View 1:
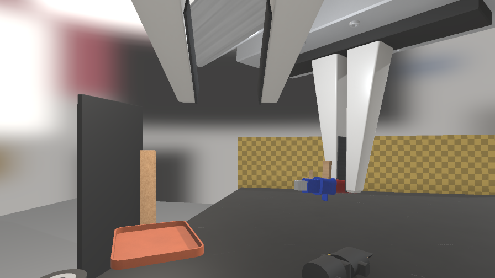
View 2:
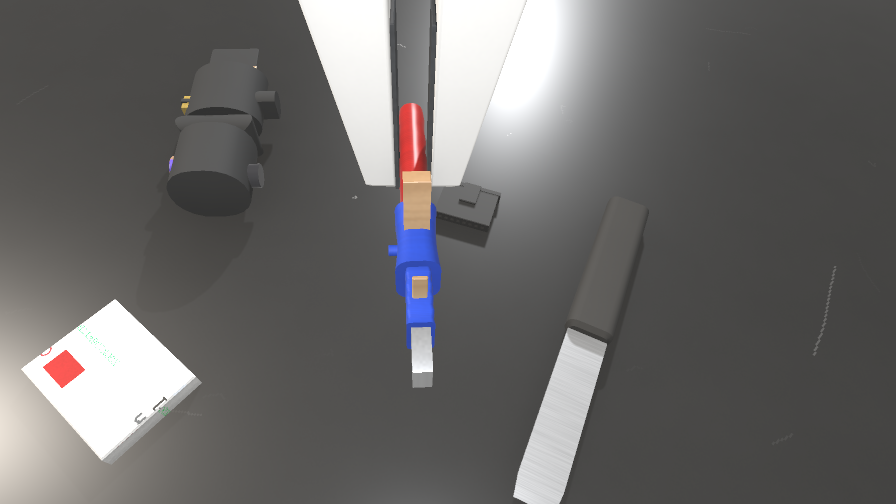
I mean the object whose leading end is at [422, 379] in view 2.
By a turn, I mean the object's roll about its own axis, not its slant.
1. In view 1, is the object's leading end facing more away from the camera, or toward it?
toward
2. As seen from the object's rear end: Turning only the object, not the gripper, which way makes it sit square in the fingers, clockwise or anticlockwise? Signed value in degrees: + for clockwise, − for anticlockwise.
0
